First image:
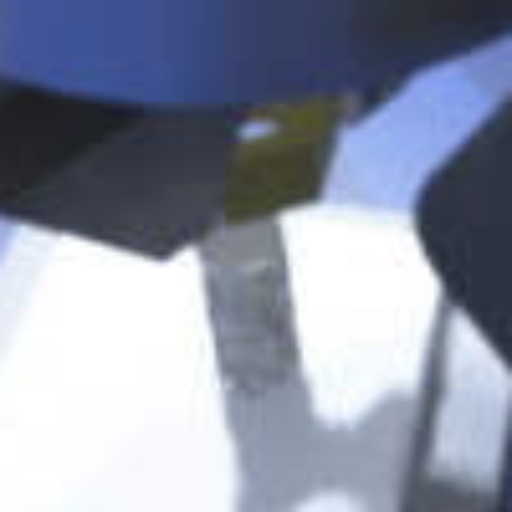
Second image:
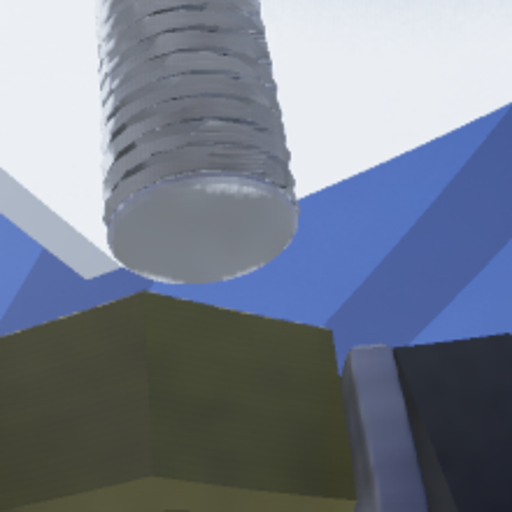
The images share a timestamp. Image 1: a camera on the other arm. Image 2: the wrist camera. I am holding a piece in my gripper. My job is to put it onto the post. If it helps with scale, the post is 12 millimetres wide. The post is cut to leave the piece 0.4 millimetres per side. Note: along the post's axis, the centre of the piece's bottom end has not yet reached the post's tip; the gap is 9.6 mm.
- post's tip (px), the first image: [240, 237]
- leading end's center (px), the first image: [251, 161]
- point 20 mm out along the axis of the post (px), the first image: [222, 118]
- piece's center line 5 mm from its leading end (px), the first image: [247, 131]
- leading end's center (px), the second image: [147, 385]
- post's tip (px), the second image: [203, 237]
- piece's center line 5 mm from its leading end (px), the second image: [150, 465]
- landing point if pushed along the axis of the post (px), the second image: [139, 247]
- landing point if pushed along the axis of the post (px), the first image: [258, 216]
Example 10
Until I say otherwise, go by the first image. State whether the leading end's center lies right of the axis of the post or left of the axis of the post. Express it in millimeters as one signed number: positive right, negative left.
2.6
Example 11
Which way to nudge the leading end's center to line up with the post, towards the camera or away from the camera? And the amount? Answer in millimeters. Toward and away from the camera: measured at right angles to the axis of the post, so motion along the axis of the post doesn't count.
2.9 mm towards
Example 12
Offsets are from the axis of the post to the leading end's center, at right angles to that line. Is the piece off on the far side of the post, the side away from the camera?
Yes
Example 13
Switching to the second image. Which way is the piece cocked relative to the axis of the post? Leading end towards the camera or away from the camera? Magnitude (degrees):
0 degrees
